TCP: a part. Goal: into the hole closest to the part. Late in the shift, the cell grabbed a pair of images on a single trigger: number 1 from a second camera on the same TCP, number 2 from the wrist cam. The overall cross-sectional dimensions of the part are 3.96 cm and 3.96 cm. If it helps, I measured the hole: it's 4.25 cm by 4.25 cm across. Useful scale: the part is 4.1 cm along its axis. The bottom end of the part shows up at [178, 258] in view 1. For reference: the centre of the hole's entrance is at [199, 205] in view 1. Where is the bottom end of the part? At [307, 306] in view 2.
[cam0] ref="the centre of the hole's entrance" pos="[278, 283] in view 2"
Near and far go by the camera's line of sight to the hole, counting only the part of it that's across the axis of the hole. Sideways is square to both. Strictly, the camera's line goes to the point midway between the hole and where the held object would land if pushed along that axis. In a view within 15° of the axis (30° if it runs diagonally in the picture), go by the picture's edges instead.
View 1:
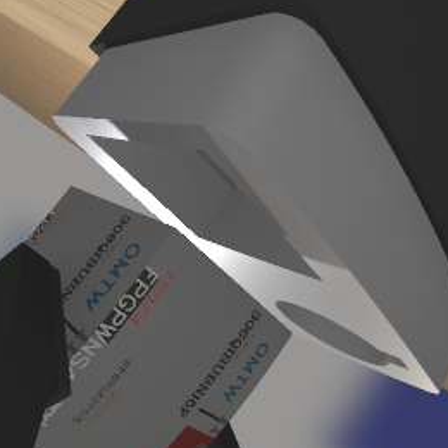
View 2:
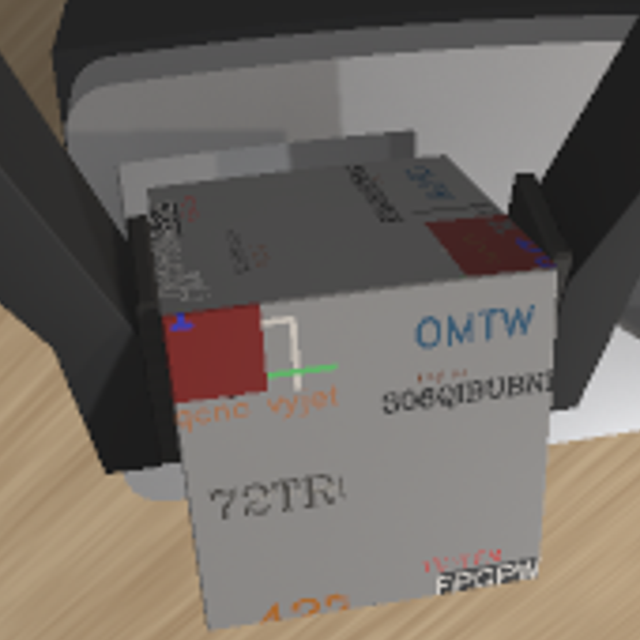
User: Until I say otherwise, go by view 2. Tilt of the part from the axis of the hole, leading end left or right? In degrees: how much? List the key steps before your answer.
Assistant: Leading end at [307, 306]
30 mm back along its center line: [352, 412]
If it were straight, that would be at [352, 412]
The difference has a component of 0.6 px left
At about 8.79 px/mm, that's 0.6 / 8.79 = 0.1 mm
Its tail end leans asin(0.1 / 30) = 0° that way
Answer: 0°
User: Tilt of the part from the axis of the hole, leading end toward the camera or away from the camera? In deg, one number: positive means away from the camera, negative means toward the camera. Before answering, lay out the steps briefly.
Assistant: If it were straight, the part would be seen about 26° from end-on
It's seen about 26° from end-on
Its tail end leans 26 - 26 = 0°
Answer: 0
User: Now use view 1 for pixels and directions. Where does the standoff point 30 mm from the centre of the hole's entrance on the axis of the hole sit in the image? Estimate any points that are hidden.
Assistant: [109, 327]
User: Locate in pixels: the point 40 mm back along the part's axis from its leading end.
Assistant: [49, 414]
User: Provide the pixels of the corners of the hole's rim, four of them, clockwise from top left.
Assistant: [85, 134], [203, 150], [323, 281], [197, 237]
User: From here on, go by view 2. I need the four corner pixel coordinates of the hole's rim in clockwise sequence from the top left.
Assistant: [115, 164], [415, 129], [421, 389], [154, 427]
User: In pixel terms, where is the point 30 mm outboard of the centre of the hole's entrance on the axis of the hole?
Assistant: [314, 377]
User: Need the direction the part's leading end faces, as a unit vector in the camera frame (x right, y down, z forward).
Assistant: [-0.14, -0.51, 0.85]
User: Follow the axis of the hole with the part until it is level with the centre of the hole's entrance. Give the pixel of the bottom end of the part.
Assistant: [294, 275]
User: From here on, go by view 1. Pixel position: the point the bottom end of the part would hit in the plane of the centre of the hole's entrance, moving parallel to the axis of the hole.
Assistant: [209, 213]
